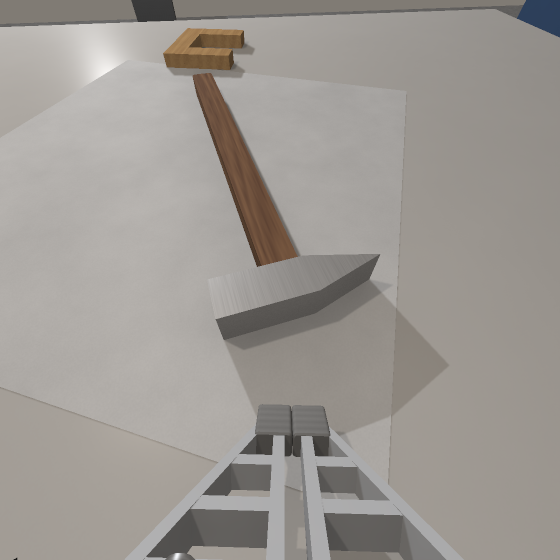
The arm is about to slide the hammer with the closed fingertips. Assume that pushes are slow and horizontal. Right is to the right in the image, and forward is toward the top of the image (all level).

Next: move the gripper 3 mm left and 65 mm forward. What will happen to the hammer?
It slides along with almost no turn.
